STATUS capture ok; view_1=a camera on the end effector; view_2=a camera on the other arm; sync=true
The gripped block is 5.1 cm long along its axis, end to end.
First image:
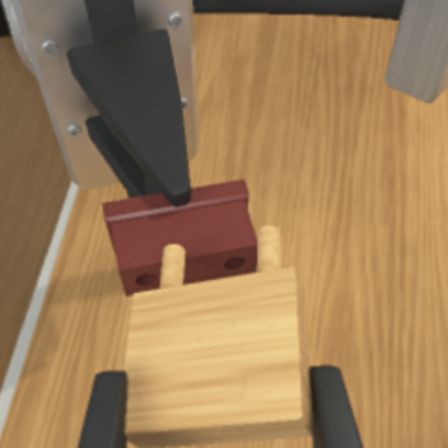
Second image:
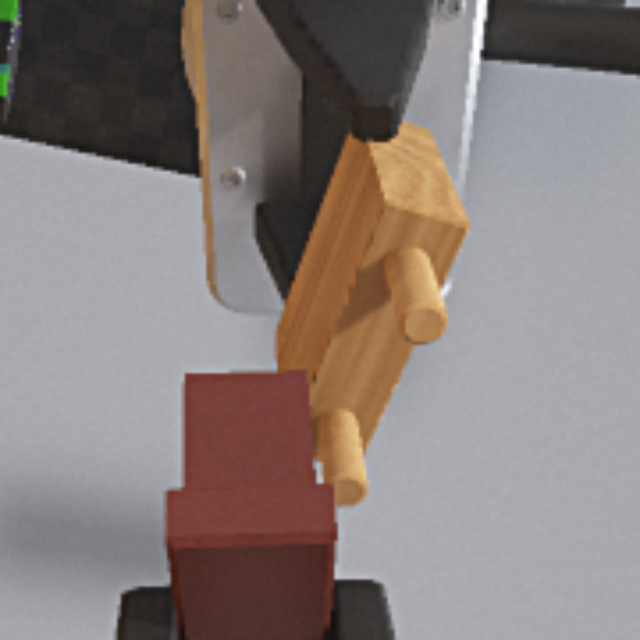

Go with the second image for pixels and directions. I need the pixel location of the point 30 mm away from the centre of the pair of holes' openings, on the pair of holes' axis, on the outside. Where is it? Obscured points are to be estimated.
(243, 317)
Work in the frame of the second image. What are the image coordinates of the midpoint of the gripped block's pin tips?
(383, 413)
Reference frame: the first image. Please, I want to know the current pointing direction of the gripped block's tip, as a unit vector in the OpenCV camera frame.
[0.03, -0.87, 0.50]
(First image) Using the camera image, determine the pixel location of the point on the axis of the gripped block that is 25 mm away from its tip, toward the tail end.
(217, 325)
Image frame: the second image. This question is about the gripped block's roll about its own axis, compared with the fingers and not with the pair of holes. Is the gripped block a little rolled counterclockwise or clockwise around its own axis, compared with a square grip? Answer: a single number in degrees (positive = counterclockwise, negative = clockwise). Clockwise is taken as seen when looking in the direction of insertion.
19
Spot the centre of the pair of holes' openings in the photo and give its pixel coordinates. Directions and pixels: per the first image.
(190, 271)
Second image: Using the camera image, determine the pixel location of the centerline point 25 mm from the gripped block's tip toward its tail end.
(363, 315)
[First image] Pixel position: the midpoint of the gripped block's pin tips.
(220, 240)
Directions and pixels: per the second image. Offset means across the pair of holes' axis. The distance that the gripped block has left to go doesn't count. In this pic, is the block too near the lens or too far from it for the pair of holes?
Too near
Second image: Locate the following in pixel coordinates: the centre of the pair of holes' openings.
(249, 481)
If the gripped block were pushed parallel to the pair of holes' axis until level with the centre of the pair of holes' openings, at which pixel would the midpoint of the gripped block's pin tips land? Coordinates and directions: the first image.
(217, 229)
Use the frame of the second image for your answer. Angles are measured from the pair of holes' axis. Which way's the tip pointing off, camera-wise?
Toward the camera.
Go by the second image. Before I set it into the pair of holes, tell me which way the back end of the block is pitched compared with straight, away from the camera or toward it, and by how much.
Away from the camera by 14°
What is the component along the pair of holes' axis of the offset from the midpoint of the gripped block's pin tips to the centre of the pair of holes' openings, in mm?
4
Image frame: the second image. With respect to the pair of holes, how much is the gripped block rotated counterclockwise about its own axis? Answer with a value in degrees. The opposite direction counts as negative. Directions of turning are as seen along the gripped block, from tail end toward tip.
19
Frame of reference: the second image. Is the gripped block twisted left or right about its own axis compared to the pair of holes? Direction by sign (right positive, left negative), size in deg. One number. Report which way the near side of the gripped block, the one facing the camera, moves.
19
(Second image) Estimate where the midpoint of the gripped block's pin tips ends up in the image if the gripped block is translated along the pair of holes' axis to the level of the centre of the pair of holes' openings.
(386, 436)
